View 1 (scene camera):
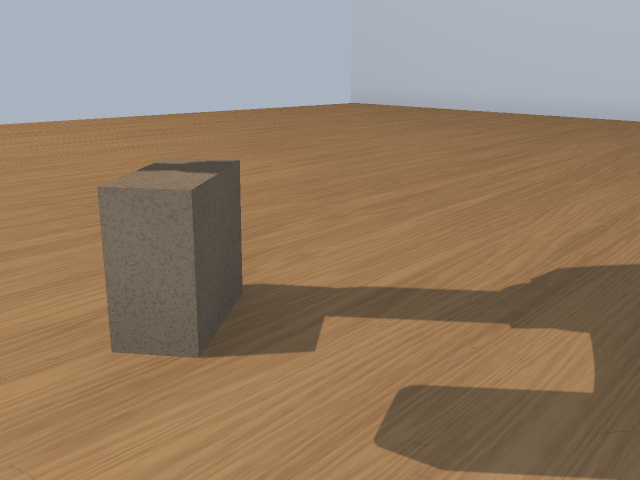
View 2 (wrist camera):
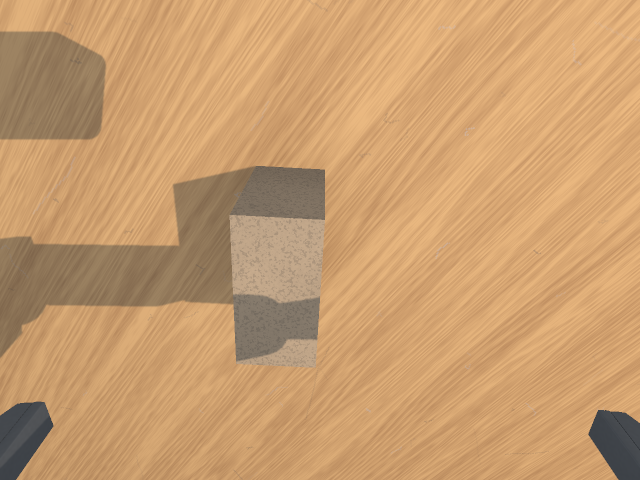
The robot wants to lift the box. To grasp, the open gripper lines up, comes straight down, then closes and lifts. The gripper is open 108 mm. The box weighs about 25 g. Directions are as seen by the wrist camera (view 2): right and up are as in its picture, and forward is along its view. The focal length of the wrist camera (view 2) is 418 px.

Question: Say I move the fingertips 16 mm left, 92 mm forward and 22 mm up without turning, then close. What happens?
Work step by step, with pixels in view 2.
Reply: Open fingertips: [155, 271] and [411, 274]
Their height above the table: 23 mm
Way in: clear.
The fingers overlap it by 32 mm from their tips.
Width at the pads: 29 mm
Once gripped, the pads press on it head-on.
Weight: about 25 g
Center of mass: [283, 259], 9 mm horizontally from the middle of where it's gripped
The pads can hold that.
Answer: It's held firmly, and lifts cleanly.

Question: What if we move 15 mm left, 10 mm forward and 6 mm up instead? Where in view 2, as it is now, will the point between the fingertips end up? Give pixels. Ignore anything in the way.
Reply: [250, 370]

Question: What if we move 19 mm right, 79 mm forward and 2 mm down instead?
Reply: [369, 335]
